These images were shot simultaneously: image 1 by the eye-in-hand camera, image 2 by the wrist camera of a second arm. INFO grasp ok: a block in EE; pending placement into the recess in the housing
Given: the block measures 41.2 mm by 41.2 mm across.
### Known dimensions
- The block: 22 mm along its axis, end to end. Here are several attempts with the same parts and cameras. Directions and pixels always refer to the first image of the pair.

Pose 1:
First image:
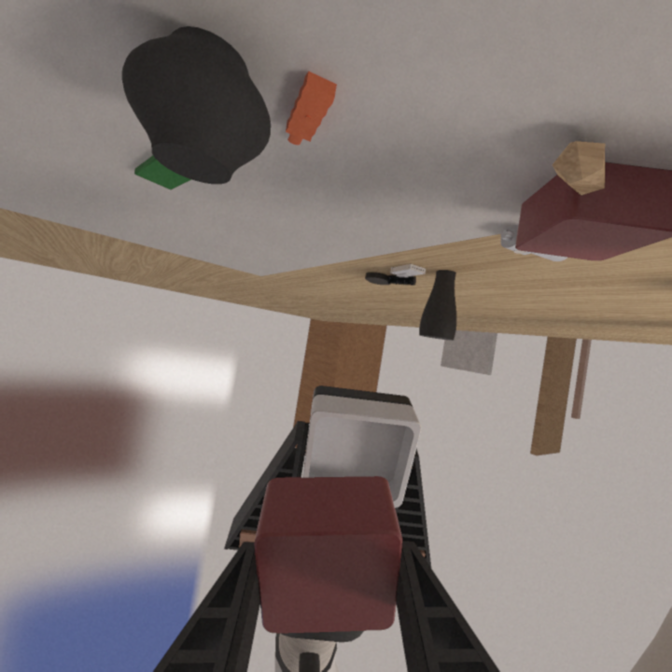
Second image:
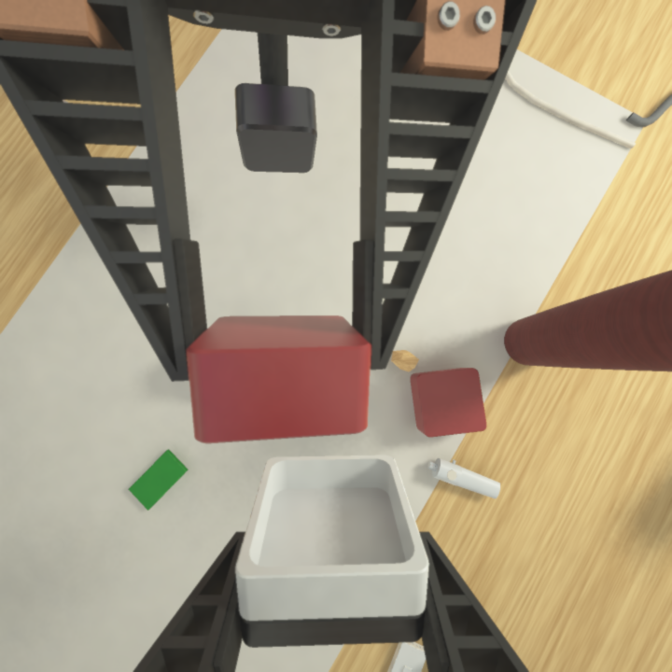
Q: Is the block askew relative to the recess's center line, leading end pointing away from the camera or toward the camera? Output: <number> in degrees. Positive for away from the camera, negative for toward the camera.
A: 0

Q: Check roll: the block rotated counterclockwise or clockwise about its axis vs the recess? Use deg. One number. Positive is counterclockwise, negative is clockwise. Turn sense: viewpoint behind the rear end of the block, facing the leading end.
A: +7

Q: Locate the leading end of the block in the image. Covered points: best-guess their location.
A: (328, 522)

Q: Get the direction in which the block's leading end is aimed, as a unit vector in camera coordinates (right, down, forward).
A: [-0.03, -0.32, 0.95]

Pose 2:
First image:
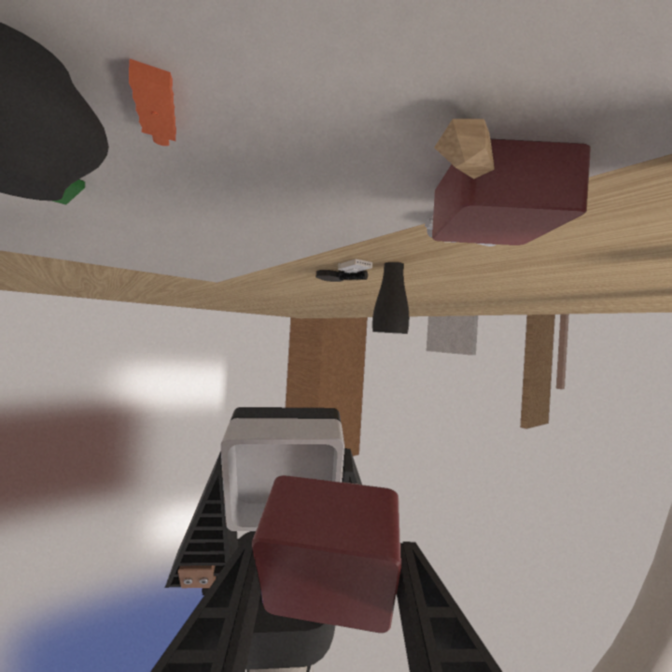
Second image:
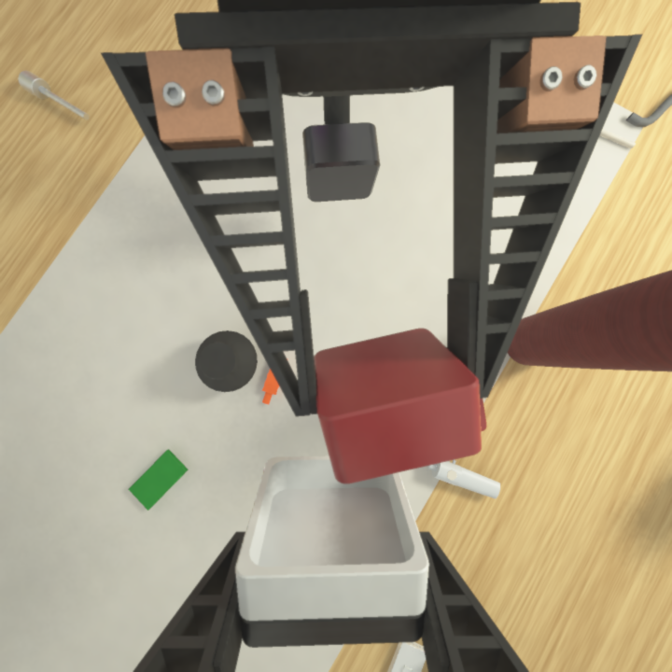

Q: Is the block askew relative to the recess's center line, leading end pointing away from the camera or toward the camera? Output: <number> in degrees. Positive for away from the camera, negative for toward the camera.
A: -8

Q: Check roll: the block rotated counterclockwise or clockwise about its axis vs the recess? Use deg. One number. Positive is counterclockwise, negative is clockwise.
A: +3

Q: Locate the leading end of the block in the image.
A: (335, 520)

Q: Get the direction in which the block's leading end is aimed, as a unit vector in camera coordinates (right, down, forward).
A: [0.14, -0.46, 0.88]

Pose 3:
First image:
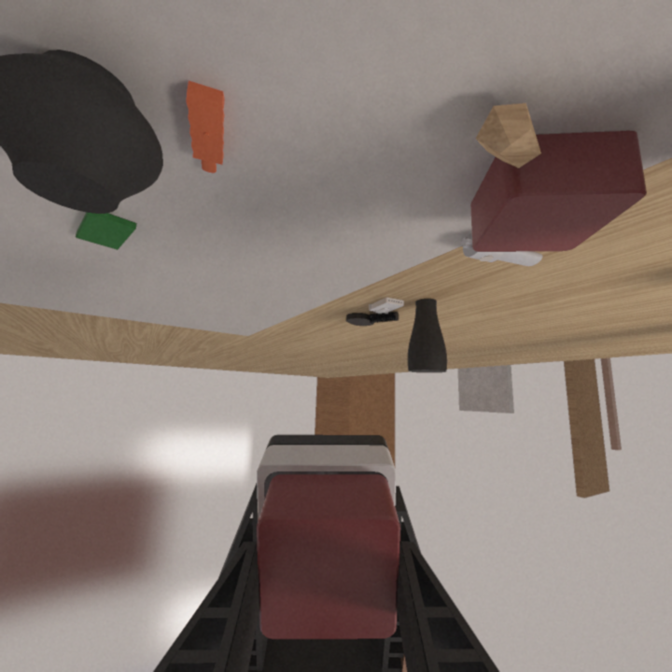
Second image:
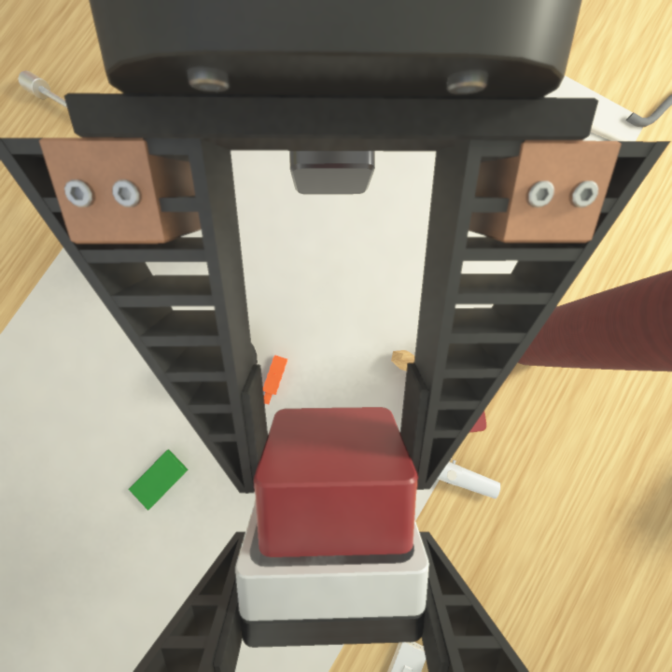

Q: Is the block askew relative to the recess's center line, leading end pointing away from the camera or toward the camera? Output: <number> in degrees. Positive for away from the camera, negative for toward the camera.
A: 0

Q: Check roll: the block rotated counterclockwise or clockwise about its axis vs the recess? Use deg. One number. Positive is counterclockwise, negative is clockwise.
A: 0

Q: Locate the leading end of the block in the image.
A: (329, 526)

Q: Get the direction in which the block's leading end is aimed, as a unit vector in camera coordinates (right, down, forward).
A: [-0.01, -0.15, 0.99]

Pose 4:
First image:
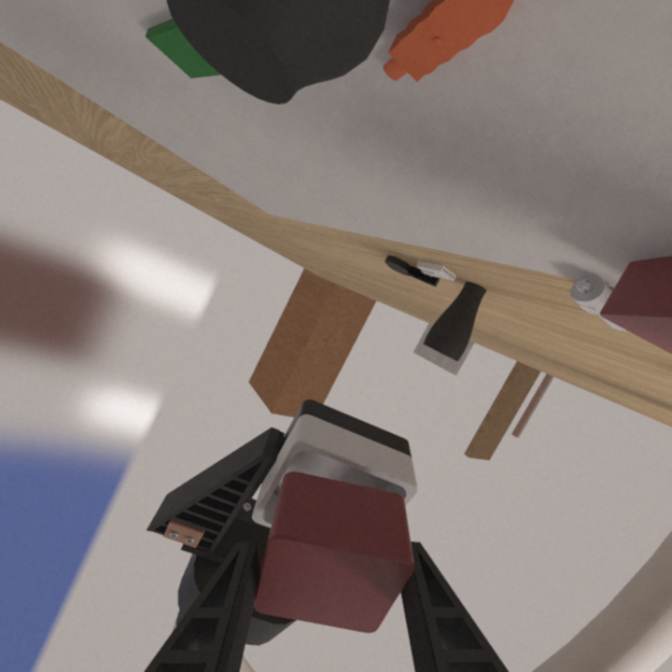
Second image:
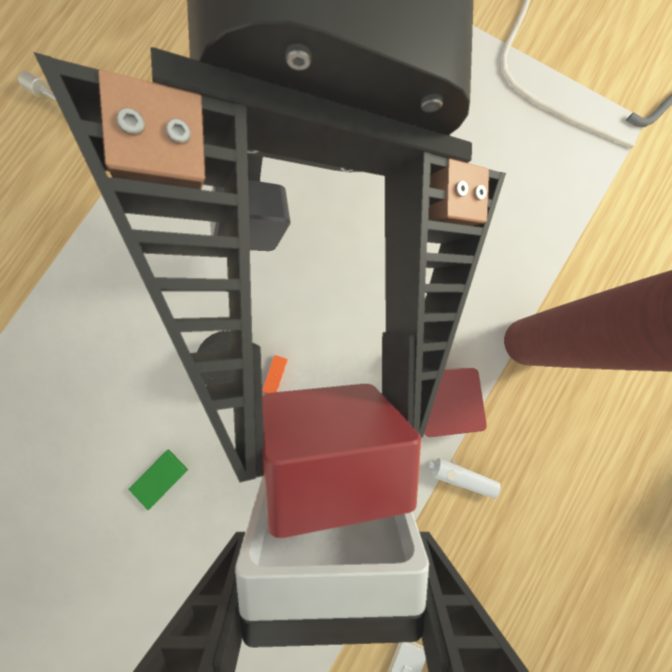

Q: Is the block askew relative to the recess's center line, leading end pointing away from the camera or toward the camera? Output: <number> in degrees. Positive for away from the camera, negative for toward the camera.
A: 0

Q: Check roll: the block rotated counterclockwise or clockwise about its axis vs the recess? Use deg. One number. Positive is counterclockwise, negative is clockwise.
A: +12

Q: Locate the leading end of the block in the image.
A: (332, 520)

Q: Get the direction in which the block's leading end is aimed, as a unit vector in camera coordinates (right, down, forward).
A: [0.06, -0.44, 0.90]
